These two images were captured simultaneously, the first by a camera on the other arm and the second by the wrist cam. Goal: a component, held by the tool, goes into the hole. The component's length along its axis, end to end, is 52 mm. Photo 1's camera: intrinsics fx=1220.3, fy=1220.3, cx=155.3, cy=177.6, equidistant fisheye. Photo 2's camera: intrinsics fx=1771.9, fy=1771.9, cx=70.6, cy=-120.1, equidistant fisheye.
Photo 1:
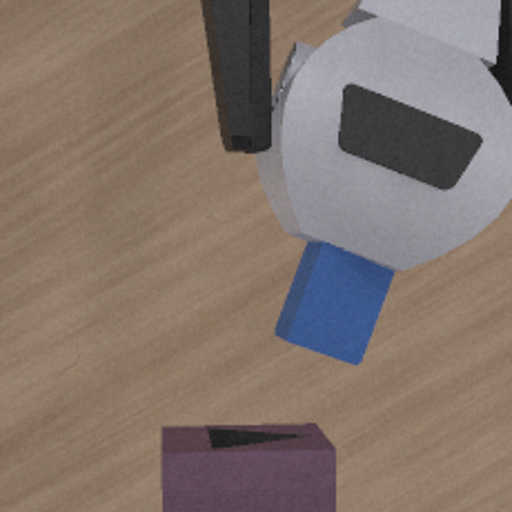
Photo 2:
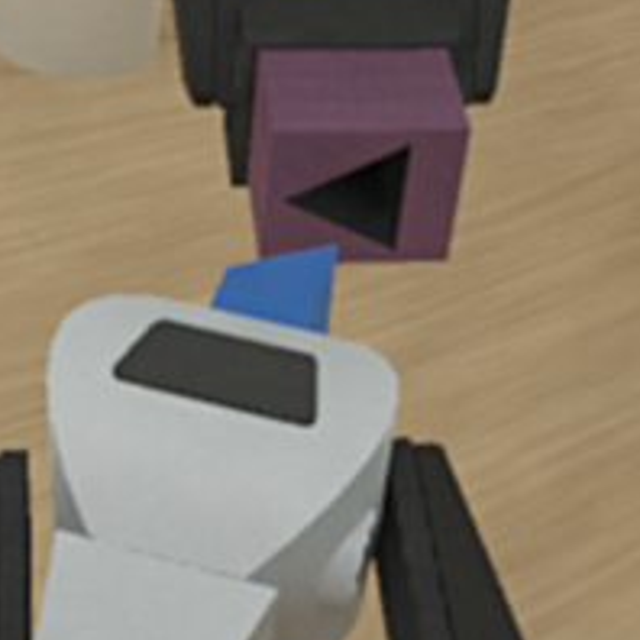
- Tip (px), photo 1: (306,347)
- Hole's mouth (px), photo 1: (244,437)
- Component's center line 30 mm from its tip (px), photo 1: (399,92)
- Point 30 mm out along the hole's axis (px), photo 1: (241,161)
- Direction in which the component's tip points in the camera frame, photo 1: [-0.35, 0.93, -0.06]
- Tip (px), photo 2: (298,280)
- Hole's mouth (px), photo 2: (363,199)
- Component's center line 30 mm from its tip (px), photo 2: (189,544)
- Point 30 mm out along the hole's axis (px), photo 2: (414,446)
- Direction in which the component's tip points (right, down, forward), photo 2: [0.36, -0.49, 0.79]
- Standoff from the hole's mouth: 10 mm
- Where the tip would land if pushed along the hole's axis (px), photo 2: (286,207)
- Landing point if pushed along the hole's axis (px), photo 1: (306,434)
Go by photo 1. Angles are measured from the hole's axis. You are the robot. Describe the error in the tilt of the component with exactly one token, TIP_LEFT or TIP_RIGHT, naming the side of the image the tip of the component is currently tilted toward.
TIP_LEFT
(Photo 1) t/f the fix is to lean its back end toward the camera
true
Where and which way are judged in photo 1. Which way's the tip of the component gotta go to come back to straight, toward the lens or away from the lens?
Away
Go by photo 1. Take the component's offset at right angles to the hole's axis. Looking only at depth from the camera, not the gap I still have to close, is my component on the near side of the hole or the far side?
It's on the far side.
